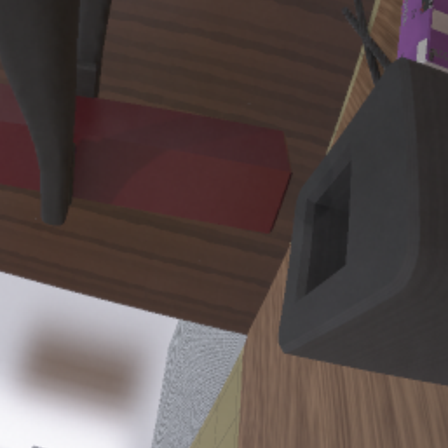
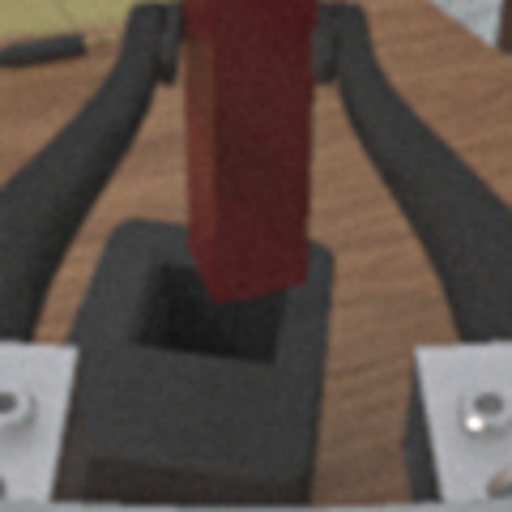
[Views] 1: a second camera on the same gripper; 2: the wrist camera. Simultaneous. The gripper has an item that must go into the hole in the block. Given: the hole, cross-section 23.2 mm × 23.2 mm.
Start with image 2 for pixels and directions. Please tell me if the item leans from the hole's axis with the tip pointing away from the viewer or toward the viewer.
toward

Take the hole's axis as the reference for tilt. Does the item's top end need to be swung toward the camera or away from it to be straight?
The top end needs to be swung toward the camera.

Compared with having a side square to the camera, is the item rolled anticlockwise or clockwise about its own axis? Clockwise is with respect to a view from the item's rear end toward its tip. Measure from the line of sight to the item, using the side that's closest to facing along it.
anticlockwise

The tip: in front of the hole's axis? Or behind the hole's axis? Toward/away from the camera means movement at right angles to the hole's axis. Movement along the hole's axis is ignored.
in front

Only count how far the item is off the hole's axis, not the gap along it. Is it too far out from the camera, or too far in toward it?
Too far in toward the camera, 5 mm.

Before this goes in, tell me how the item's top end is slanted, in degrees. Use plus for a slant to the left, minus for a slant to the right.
+3°

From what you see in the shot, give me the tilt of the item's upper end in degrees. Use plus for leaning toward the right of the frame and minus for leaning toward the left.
-3°

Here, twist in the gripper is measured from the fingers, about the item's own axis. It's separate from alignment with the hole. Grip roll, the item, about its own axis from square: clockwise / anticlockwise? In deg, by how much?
19° anticlockwise

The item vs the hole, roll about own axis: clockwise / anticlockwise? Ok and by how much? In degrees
27° anticlockwise

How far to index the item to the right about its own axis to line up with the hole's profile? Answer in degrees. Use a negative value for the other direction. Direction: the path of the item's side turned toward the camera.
-27
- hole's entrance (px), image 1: [323, 226]
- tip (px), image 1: [279, 182]
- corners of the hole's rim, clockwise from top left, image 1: [348, 152], [342, 259], [298, 294], [308, 201]
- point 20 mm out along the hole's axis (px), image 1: [235, 203]
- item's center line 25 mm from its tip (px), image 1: [161, 160]
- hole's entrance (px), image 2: [216, 303]
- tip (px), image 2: [246, 269]
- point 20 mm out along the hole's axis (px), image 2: [220, 213]
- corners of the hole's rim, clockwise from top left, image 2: [163, 254], [289, 270], [275, 357], [136, 339]
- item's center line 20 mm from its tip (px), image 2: [246, 167]
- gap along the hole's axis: 12 mm
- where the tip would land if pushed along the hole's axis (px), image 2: [243, 322]
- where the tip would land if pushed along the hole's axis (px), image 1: [332, 196]
